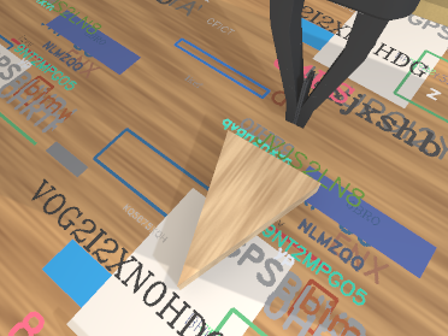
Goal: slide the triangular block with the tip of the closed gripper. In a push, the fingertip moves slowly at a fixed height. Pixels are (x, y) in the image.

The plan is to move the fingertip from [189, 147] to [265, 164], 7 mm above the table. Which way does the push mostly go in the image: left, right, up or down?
right

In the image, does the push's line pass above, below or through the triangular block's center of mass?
Above it

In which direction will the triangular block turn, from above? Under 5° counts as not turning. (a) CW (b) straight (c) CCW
a
